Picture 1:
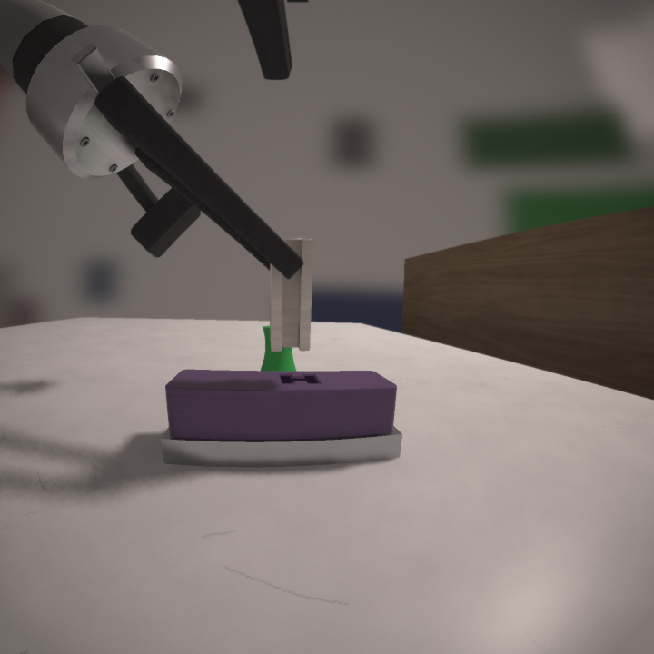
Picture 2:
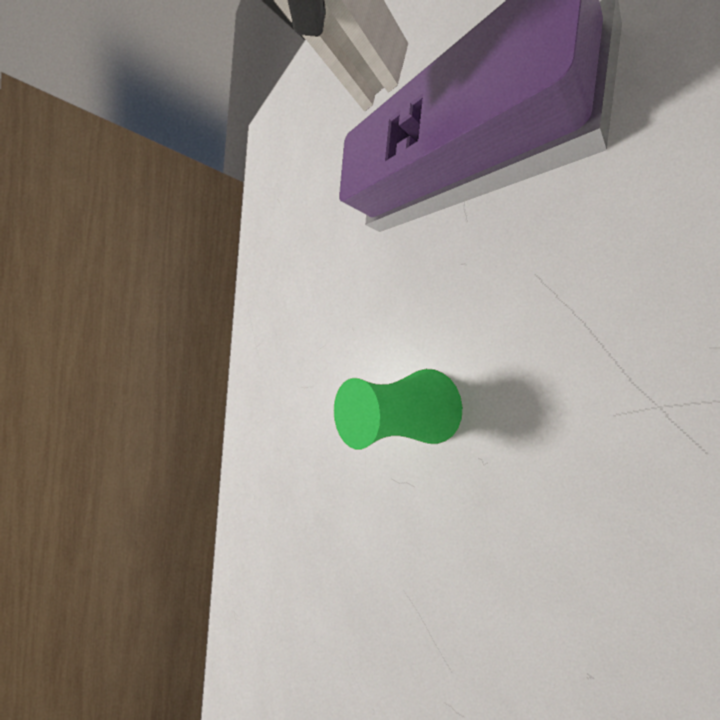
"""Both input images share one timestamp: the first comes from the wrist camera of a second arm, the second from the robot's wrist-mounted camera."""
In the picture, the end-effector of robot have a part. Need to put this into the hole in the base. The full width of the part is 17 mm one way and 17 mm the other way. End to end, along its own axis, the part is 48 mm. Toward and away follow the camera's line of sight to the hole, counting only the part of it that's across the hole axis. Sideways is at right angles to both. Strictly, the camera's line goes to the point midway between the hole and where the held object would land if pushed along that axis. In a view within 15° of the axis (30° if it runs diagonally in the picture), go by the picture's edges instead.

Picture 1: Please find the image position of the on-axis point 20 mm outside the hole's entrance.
[299, 338]
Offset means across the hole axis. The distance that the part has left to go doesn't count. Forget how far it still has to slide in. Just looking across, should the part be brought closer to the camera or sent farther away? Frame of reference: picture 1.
farther away
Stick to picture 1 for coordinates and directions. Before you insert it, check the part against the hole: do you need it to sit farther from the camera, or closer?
Farther
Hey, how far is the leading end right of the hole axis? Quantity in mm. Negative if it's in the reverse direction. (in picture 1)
-5.1
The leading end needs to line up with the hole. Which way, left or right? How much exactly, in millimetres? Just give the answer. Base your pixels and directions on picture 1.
5.1 mm right
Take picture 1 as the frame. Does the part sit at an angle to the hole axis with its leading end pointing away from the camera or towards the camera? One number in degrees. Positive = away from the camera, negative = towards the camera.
+12
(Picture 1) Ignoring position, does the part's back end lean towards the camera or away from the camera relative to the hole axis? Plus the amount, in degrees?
12° towards
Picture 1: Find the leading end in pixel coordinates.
[288, 345]
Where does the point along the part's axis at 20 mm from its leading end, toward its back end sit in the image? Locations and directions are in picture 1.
[289, 302]
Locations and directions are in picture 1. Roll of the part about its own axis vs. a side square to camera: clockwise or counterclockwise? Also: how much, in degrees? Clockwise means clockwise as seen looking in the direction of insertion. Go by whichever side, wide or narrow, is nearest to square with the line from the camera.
5° counterclockwise
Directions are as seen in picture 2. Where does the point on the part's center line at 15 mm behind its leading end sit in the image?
[358, 39]
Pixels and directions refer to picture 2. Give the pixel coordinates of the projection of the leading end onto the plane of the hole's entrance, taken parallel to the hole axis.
[414, 109]
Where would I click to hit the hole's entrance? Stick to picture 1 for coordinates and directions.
[298, 378]
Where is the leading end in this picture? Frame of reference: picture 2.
[386, 80]
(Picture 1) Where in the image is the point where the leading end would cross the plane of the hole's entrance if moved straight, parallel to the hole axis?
[288, 381]
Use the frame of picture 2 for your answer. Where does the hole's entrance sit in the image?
[403, 129]
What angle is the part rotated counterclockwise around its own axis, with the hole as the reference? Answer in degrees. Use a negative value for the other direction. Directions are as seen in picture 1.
0
